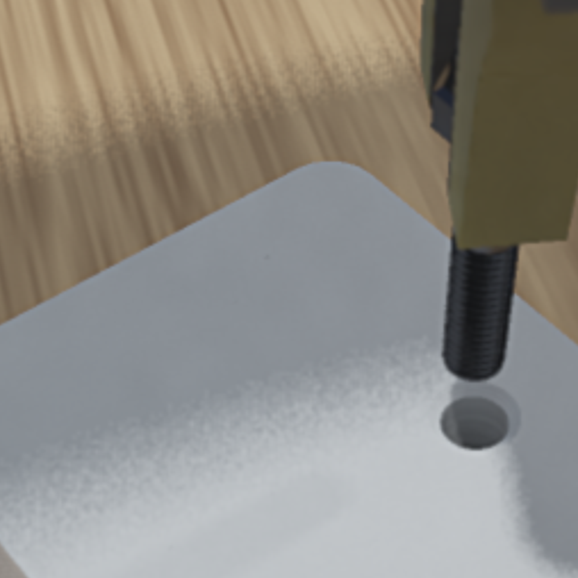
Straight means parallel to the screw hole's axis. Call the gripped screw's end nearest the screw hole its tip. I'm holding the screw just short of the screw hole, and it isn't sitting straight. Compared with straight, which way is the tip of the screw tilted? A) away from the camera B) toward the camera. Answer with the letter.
A
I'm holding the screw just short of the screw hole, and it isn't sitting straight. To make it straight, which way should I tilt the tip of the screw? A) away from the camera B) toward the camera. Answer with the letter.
B
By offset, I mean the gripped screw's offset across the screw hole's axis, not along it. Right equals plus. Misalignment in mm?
-0.9 mm
